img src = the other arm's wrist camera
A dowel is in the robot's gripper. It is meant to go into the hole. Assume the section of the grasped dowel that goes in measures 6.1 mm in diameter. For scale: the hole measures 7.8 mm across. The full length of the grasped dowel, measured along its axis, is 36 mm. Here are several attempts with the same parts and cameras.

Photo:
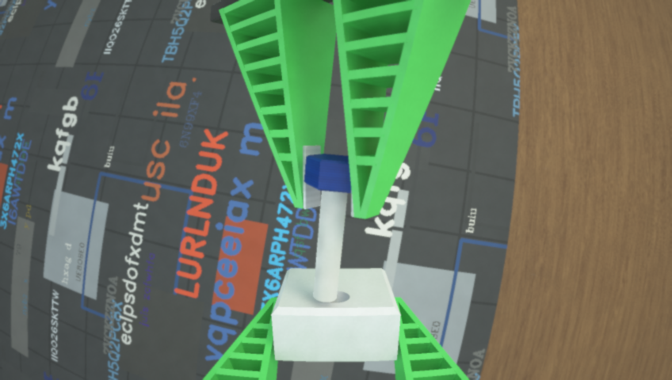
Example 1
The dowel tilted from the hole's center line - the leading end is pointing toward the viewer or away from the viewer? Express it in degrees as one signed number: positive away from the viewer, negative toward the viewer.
4

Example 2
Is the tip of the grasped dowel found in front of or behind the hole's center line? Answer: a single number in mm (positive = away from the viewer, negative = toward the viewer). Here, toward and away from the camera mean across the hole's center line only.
-3.6
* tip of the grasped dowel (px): (325, 296)
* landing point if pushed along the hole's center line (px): (325, 302)
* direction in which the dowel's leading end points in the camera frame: [-0.09, 0.97, 0.21]
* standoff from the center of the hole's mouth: 1.8 mm

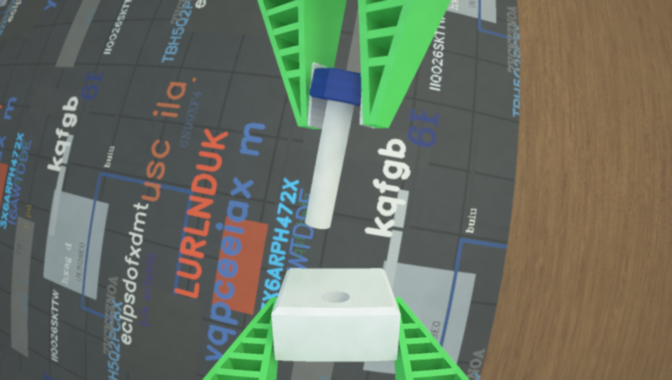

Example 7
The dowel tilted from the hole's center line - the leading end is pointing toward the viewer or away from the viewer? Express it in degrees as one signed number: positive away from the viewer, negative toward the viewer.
5

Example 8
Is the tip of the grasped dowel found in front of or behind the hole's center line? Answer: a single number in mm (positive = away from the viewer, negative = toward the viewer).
-5.3
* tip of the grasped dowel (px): (317, 224)
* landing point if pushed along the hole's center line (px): (318, 305)
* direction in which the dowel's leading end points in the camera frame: [-0.19, 0.96, 0.22]
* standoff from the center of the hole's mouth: 21.9 mm

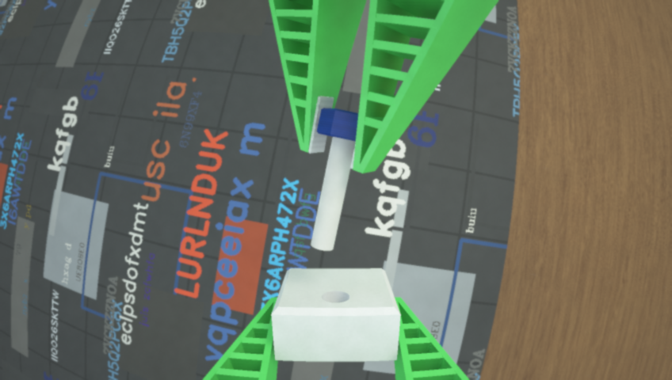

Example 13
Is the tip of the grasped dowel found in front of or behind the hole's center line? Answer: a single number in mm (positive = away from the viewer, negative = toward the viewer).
3.5
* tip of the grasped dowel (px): (321, 246)
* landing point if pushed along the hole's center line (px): (322, 291)
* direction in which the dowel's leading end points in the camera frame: [-0.20, 0.97, 0.14]
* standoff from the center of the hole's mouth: 13.4 mm

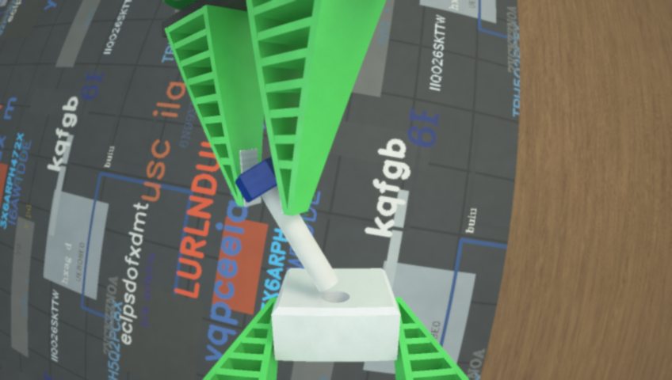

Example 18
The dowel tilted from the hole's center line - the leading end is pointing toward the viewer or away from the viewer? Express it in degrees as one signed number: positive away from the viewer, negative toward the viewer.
-4

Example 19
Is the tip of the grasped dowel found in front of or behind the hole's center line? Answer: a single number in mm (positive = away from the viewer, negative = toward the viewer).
-1.2
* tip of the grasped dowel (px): (328, 285)
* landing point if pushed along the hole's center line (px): (328, 298)
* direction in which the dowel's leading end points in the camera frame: [0.50, 0.86, 0.08]
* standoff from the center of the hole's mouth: 4.1 mm

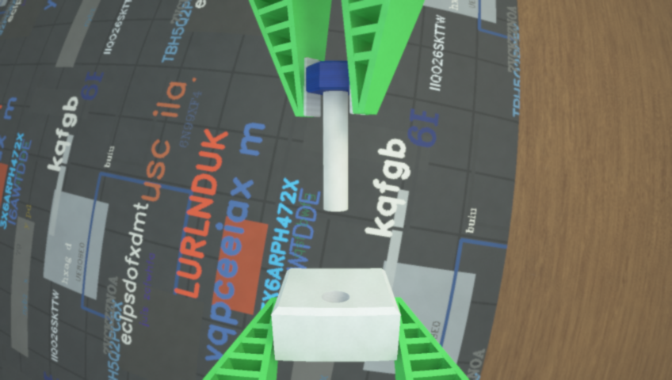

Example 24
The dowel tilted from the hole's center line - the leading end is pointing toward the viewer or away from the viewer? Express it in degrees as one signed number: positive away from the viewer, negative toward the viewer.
0

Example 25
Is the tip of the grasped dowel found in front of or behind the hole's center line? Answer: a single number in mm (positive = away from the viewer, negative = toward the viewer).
0.0
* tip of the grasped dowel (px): (335, 208)
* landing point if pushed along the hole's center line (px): (335, 296)
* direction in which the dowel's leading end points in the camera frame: [0.00, 0.99, 0.15]
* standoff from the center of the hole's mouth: 24.6 mm

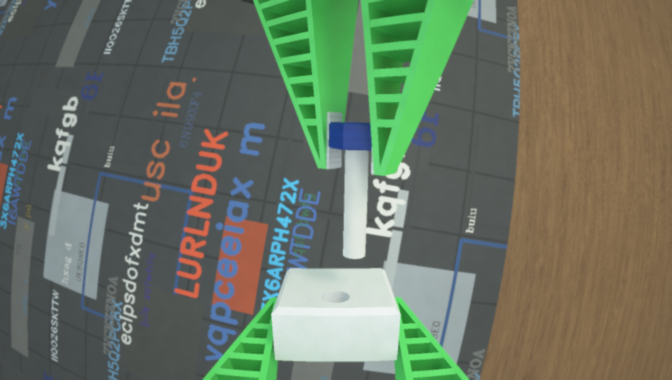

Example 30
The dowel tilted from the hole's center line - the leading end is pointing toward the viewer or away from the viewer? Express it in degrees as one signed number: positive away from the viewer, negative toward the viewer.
2

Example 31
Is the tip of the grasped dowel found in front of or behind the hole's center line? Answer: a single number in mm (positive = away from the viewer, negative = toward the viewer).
5.8
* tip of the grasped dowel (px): (354, 254)
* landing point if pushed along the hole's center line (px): (353, 288)
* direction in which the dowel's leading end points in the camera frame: [-0.02, 0.98, 0.18]
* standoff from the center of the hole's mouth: 10.3 mm

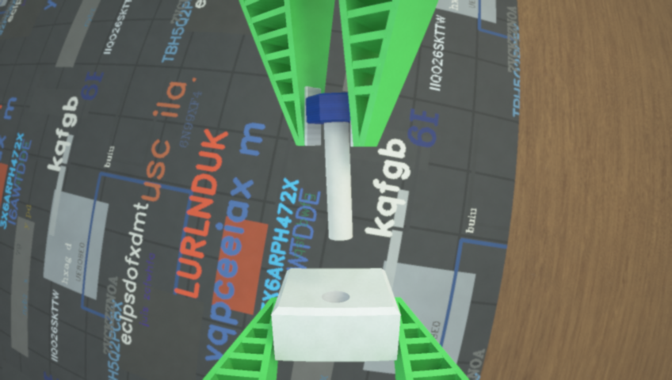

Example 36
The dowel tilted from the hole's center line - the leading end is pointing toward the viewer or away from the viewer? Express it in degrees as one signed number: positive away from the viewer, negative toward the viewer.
0

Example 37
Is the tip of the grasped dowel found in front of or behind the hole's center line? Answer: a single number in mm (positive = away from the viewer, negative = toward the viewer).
0.5
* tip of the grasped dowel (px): (340, 237)
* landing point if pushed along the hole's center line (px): (340, 295)
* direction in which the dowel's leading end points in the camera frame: [0.04, 0.99, 0.14]
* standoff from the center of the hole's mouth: 17.0 mm

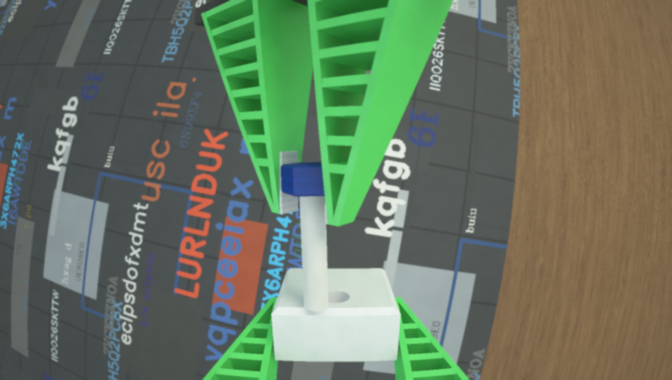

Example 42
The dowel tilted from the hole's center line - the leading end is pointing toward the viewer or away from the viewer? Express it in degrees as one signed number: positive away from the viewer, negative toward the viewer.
-1

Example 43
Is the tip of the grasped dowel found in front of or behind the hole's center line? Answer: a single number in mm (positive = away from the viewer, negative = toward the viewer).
-6.1
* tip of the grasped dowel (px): (316, 306)
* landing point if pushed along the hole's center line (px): (316, 306)
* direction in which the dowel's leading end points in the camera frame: [0.02, 0.99, 0.13]
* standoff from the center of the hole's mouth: 0.2 mm
